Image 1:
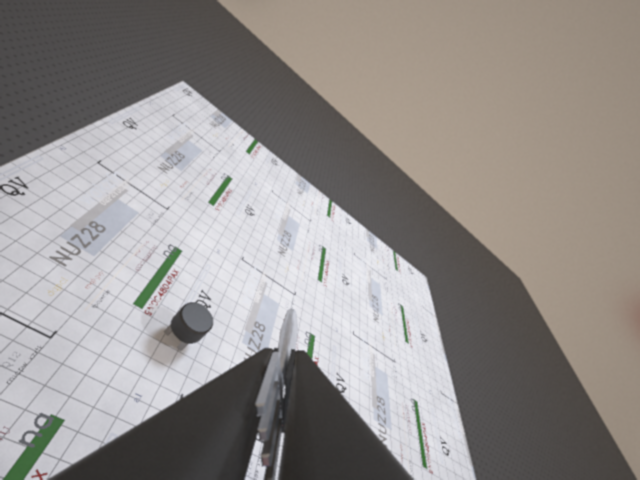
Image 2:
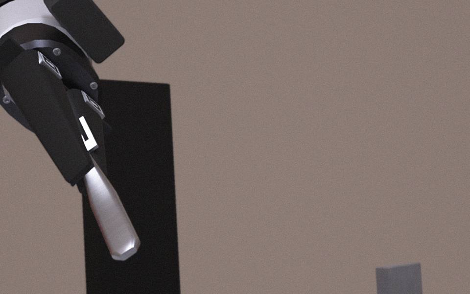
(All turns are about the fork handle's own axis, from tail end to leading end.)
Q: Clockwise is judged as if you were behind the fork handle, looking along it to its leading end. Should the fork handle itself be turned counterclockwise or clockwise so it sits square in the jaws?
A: Clockwise
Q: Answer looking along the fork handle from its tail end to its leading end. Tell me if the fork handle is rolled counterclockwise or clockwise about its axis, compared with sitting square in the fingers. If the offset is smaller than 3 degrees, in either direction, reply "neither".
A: Counterclockwise
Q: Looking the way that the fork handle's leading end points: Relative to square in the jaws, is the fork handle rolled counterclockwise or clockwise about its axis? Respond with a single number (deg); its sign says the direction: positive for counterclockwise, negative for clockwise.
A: 10
